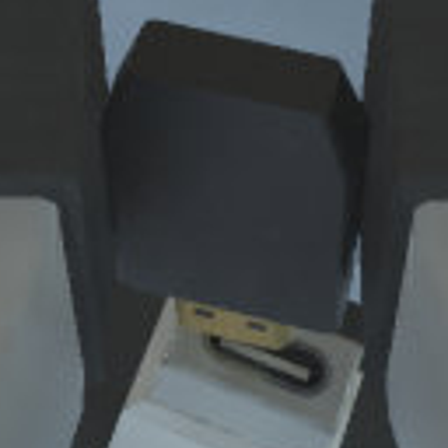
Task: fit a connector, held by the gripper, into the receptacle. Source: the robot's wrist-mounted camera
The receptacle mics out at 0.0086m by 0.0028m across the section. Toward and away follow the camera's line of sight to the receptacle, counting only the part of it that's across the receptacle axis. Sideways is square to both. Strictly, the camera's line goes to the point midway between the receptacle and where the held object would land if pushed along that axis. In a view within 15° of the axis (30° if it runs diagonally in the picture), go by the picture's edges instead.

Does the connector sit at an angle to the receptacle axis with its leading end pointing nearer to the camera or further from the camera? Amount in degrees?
Nearer, 1°
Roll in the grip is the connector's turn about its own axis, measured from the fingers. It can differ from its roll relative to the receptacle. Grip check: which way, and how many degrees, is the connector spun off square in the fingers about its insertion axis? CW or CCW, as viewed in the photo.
CW 14°
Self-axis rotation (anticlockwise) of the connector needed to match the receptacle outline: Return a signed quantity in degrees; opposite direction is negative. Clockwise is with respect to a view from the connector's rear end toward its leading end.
-5
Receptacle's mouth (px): (266, 354)
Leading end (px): (234, 323)
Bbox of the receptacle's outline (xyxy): [208, 320, 324, 388]
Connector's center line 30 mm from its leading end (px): (234, 94)
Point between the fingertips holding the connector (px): (235, 51)
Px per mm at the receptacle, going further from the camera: 13.4
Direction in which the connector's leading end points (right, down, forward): [0.04, 0.58, 0.82]
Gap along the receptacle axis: 0.28 cm
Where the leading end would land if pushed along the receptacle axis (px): (228, 337)
